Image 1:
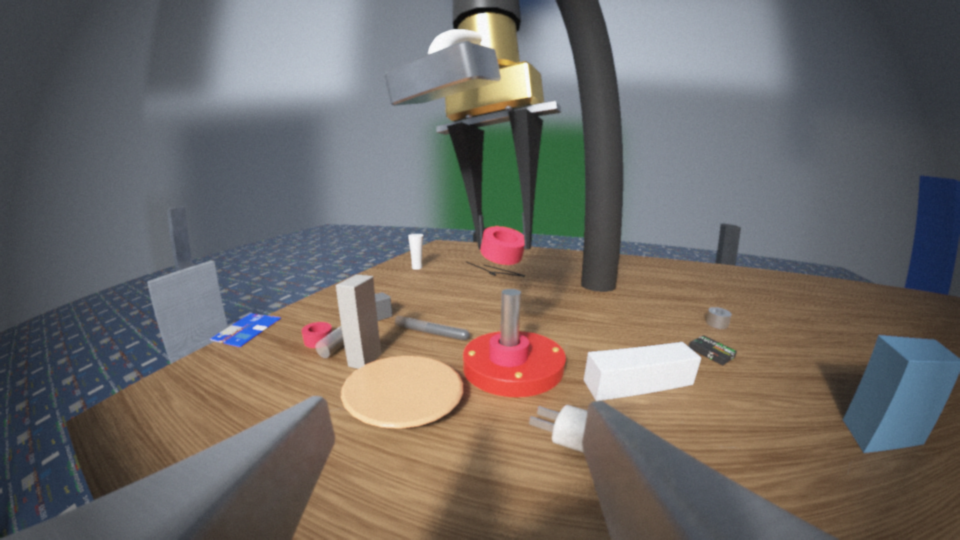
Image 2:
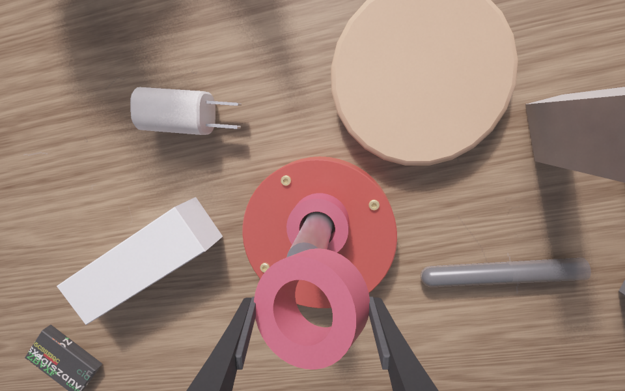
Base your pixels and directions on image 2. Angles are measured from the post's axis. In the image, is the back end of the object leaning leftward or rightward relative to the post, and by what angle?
Leftward, 18.3°
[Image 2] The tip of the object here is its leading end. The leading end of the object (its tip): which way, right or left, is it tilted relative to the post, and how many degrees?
Right, 18.3°
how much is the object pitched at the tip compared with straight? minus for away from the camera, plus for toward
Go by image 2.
-5.0°
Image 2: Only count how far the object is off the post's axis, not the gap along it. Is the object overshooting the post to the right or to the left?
right
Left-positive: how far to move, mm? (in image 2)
9.9 mm
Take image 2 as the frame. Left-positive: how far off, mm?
-9.9 mm
